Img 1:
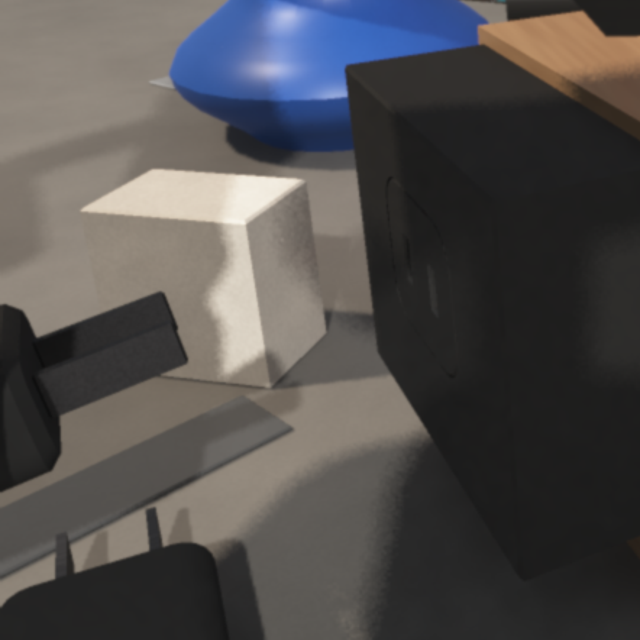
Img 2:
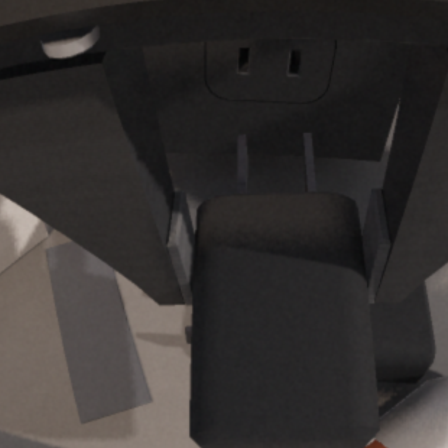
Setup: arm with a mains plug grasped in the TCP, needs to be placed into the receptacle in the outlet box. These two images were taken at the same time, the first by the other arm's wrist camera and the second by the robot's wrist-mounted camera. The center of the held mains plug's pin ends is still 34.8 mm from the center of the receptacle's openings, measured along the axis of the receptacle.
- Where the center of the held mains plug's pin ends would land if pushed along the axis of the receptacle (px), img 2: (270, 57)
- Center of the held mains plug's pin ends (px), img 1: (176, 325)
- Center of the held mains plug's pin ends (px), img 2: (274, 142)
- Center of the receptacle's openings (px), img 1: (419, 274)
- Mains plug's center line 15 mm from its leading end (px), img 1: (60, 370)

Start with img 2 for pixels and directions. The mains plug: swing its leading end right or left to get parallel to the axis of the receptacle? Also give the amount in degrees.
1° left
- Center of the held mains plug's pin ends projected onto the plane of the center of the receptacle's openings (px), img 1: (419, 266)
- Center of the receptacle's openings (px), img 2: (269, 61)

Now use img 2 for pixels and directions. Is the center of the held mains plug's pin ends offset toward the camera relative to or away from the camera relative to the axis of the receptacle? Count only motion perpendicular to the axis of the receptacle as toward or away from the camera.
Toward

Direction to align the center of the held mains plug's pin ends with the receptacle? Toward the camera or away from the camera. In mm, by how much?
1 mm away

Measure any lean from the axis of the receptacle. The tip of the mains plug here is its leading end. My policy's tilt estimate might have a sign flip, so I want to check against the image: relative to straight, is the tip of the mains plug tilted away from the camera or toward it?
The tip is tilted toward the camera.

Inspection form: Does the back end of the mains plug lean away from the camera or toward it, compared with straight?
The back end leans 10° away from the camera.

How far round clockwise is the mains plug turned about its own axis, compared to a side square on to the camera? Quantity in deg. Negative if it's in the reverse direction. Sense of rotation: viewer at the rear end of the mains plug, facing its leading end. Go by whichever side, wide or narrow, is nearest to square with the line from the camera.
1
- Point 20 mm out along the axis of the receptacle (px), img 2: (271, 106)
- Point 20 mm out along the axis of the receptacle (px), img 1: (286, 306)
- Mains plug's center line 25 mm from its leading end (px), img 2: (278, 250)

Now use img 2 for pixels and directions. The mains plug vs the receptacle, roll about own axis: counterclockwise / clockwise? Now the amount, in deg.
6° counterclockwise

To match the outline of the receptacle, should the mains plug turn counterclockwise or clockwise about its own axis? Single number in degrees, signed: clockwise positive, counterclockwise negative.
6

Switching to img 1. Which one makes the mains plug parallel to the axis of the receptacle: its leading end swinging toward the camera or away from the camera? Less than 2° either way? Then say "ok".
Away

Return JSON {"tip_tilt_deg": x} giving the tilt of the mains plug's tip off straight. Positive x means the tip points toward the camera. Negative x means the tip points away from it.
{"tip_tilt_deg": 4}
